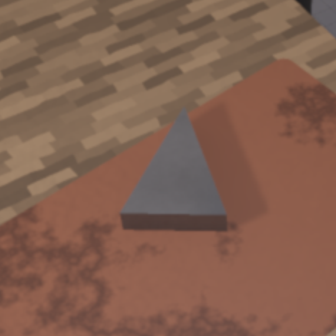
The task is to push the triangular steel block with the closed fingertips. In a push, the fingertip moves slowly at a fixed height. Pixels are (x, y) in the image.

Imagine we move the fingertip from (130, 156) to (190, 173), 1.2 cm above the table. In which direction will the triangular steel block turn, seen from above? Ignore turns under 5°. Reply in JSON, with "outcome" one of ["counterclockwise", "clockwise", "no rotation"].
{"outcome": "clockwise"}
